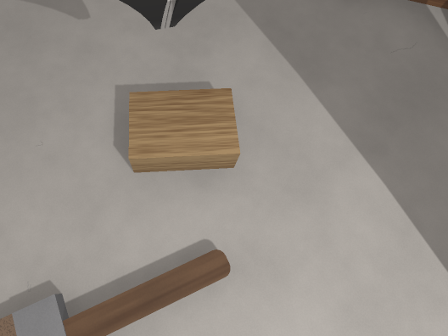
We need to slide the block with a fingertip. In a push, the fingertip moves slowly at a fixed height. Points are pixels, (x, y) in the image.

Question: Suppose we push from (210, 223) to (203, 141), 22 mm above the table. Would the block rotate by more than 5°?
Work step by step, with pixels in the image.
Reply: In the image, it goes mostly up.
The center of mass is at (182, 130). Projected to the push's height, it's at (182, 124).
The push's line passes right of the center of mass.
Pushing up, right of the center of mass, turns it counterclockwise.
Answer: Yes
